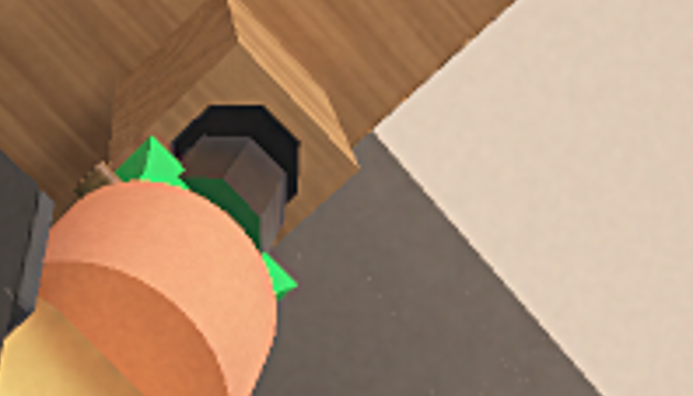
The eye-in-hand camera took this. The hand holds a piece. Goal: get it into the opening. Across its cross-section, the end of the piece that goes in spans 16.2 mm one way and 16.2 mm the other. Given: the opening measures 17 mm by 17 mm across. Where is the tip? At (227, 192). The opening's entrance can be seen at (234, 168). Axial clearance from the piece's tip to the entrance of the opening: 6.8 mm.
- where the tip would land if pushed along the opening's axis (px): (225, 177)
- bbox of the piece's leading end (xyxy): [173, 137, 283, 246]
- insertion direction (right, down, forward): [0.00, -0.41, 0.91]
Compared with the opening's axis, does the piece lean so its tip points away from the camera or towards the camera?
away
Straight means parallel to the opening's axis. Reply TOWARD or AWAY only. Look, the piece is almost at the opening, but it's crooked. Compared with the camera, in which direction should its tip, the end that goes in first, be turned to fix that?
TOWARD
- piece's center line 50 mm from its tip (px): (140, 324)
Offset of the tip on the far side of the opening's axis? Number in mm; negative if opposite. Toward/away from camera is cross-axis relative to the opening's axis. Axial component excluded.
1.1
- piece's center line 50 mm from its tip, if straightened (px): (251, 338)
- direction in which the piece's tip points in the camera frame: [0.24, -0.38, 0.89]
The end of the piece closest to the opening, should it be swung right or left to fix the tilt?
It should be swung left.
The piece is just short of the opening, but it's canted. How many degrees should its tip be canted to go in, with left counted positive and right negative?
+13°
